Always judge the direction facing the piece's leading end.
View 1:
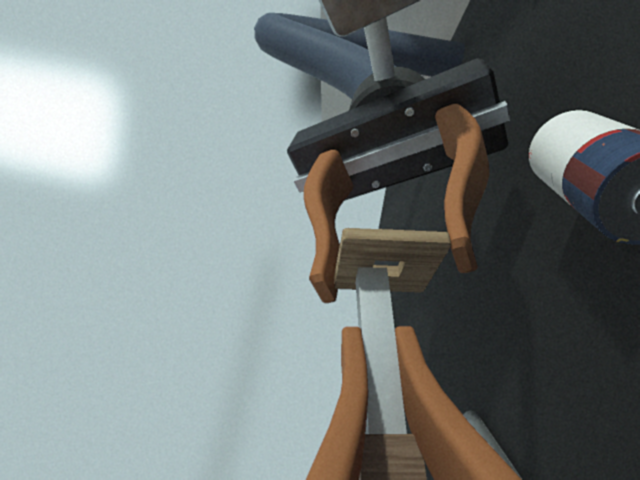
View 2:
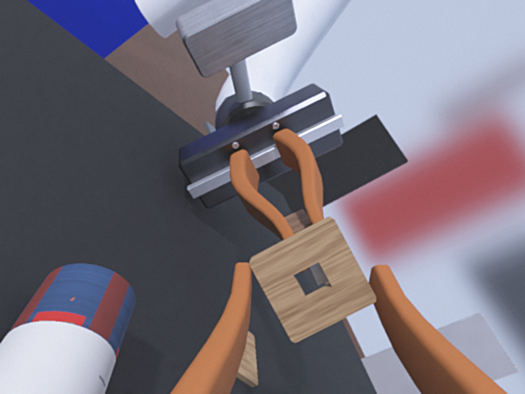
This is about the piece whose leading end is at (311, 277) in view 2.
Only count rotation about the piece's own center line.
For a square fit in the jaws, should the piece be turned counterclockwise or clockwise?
counterclockwise
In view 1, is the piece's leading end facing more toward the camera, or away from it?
toward
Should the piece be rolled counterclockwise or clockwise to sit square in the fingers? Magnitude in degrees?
counterclockwise, 29°
